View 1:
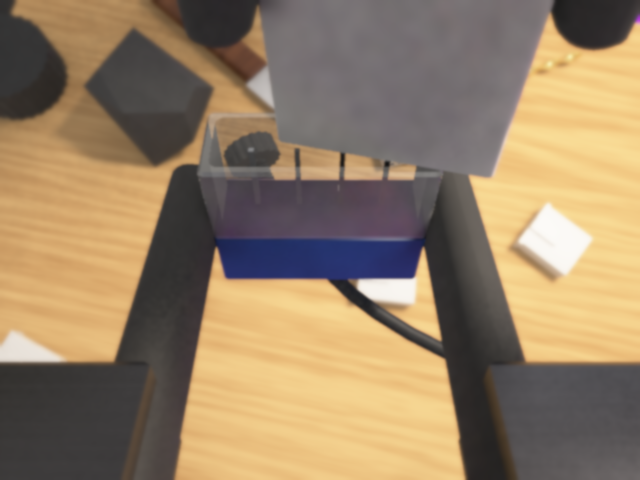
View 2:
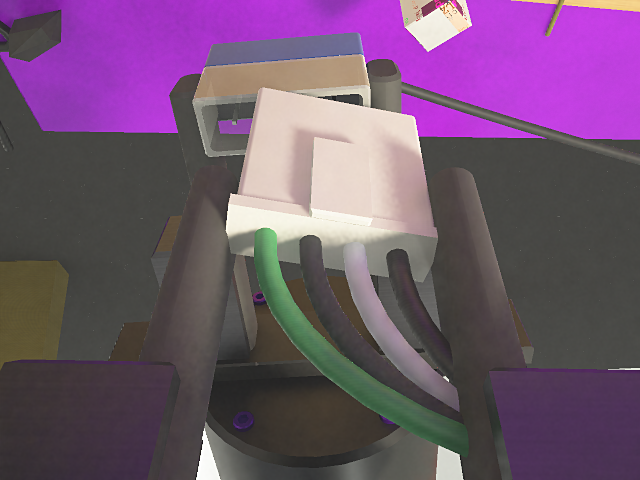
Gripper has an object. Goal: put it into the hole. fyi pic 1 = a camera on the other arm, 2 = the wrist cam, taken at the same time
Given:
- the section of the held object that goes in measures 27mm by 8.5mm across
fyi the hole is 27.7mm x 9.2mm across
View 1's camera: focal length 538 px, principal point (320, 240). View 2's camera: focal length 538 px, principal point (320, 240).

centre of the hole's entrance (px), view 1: (320, 141)
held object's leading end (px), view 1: (388, 136)
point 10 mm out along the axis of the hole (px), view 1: (320, 75)
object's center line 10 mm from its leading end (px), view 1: (393, 72)
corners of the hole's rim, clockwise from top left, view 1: (216, 117), (423, 117), (432, 167), (207, 167)
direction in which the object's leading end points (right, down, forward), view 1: [0.04, 0.55, 0.83]
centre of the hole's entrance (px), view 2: (284, 123)
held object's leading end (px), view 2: (333, 122)
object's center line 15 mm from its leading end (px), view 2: (333, 176)
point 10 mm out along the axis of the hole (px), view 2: (282, 155)
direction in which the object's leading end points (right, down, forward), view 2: [0.02, -0.71, 0.70]
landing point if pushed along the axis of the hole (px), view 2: (333, 120)
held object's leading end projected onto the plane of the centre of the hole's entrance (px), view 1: (387, 141)
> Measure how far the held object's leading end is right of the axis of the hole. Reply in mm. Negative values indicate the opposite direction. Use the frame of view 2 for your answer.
8.6
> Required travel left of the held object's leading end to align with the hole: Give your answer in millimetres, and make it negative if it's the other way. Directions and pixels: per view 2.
8.6
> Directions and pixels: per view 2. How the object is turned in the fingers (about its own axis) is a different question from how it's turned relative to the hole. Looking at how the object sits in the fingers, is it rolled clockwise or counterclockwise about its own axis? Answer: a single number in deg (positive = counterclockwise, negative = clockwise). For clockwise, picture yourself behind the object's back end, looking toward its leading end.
-12
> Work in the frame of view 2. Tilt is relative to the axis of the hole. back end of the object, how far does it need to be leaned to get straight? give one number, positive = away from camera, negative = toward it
-3°
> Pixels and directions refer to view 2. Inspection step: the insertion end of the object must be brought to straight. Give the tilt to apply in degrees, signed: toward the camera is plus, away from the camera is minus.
-3°
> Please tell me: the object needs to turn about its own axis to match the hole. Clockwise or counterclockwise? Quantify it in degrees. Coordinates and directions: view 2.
16° counterclockwise
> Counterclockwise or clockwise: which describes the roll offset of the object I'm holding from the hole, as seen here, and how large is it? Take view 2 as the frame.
Clockwise, 16°.
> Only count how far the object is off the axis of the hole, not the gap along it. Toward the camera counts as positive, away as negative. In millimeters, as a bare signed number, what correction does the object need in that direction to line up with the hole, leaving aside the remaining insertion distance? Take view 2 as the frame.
-0.8
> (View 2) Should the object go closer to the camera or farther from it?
Farther
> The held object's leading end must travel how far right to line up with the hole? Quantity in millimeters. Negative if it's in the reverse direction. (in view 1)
-8.6
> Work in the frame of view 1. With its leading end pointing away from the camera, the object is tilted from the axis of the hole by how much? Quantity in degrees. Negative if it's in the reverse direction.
3
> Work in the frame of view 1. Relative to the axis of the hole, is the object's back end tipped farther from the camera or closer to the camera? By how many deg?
3° closer
